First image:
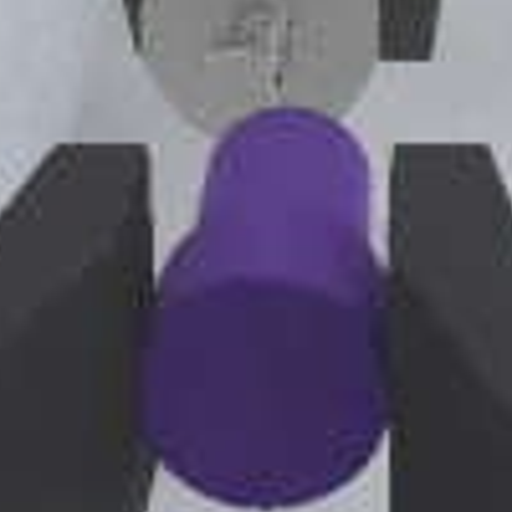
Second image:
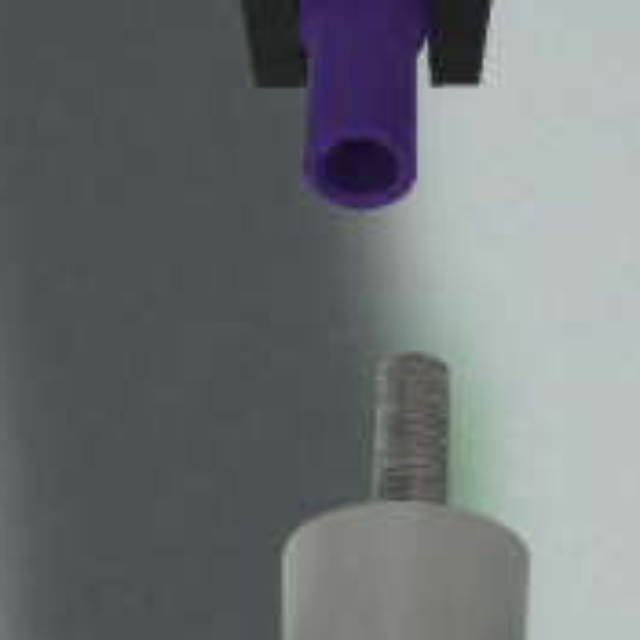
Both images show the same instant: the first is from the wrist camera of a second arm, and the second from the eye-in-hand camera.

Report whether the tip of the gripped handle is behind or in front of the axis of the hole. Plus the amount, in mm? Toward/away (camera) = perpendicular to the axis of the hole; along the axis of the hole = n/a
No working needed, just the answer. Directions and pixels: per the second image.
1.2 mm behind
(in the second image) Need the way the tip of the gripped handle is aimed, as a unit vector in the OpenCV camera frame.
[0.02, -0.87, 0.49]
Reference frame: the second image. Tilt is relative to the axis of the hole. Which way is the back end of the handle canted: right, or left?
It's canted left.
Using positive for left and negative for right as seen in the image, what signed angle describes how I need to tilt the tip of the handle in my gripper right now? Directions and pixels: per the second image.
2°
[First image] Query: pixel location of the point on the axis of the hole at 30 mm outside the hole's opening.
(302, 70)
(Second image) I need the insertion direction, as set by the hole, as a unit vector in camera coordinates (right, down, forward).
[-0.02, -0.85, 0.53]
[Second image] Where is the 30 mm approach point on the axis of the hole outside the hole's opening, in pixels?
(356, 376)
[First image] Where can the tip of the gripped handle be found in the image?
(235, 92)
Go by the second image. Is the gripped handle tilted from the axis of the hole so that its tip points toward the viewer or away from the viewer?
toward
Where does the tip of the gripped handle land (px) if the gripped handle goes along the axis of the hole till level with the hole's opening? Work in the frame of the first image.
(212, 201)
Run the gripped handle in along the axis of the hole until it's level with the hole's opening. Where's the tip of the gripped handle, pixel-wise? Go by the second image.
(413, 180)
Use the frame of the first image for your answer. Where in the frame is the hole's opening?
(289, 183)
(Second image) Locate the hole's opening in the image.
(360, 172)
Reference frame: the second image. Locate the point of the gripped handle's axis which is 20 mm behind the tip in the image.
(408, 532)
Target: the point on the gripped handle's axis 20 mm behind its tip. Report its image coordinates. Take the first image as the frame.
(256, 40)
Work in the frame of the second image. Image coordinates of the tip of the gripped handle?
(415, 370)
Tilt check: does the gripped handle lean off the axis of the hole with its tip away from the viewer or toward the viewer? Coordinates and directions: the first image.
toward
